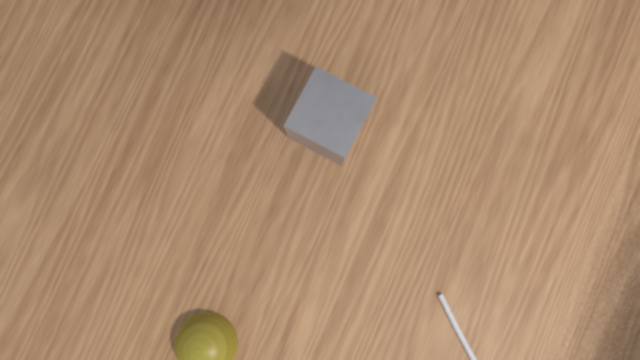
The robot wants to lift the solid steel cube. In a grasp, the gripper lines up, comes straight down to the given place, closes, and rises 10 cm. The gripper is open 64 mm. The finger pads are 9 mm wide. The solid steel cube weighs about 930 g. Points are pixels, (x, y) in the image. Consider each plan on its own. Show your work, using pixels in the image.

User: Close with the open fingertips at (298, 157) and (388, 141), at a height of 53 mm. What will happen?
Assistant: Way in: clear.
Between the pads: nothing. They close 4 mm short of it.
Answer: The fingers miss it, and close on air.

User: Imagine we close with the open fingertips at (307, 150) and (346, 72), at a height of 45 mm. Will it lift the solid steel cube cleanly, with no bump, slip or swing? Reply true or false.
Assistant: Way in: clear.
The fingers overlap it by 4 mm from their tips.
Width at the pads: 48 mm
Once gripped, the pads press on it head-on.
Weight: about 930 g
Center of mass: (329, 119), 3 mm horizontally from the middle of where it's gripped
The pads can hold that.
Answer: true

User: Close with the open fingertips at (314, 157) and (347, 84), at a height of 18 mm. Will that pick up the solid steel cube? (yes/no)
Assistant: Way in: clear.
The fingers overlap it by 32 mm from their tips.
Width at the pads: 49 mm
Once gripped, the pads press on it head-on.
Weight: about 930 g
Center of mass: (329, 119), 1 mm horizontally from the middle of where it's gripped
The pads can hold that.
Answer: yes

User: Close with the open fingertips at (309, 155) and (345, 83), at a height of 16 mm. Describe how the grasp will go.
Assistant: Way in: clear.
The fingers overlap it by 34 mm from their tips.
Width at the pads: 49 mm
Once gripped, the pads press on it head-on.
Weight: about 930 g
Center of mass: (329, 119), 3 mm horizontally from the middle of where it's gripped
The pads can hold that.
Answer: It's held firmly, and lifts cleanly.

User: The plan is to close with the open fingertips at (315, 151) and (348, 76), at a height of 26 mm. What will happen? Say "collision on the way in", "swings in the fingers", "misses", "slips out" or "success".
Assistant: Way in: clear.
The fingers overlap it by 23 mm from their tips.
Width at the pads: 49 mm
Once gripped, the pads press on it head-on.
Weight: about 930 g
Center of mass: (329, 119), 0 mm horizontally from the middle of where it's gripped
The pads can hold that.
Answer: success
